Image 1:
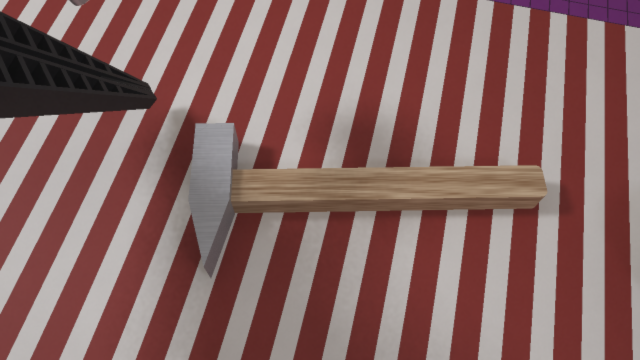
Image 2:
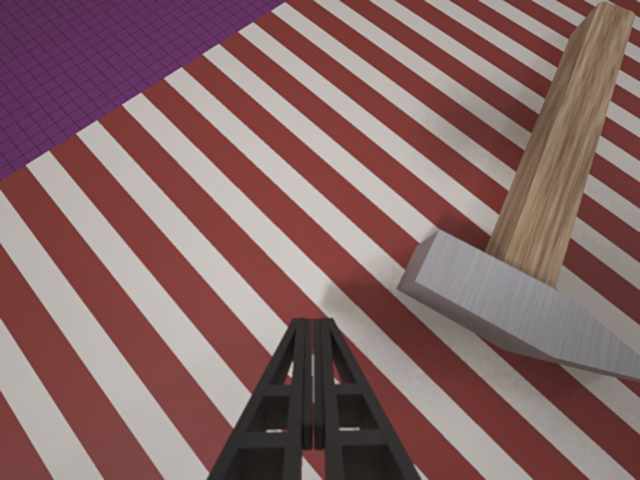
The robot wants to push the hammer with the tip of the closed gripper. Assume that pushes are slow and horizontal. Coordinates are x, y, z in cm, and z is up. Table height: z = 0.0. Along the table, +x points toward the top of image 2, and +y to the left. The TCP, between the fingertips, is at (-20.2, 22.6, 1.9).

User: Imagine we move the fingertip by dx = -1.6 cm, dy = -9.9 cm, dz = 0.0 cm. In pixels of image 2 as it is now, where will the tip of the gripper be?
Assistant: (598, 377)

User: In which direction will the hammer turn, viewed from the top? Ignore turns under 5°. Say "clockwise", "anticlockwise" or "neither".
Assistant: neither

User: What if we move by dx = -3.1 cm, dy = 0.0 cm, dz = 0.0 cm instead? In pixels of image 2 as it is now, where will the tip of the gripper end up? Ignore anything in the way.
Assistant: (312, 432)
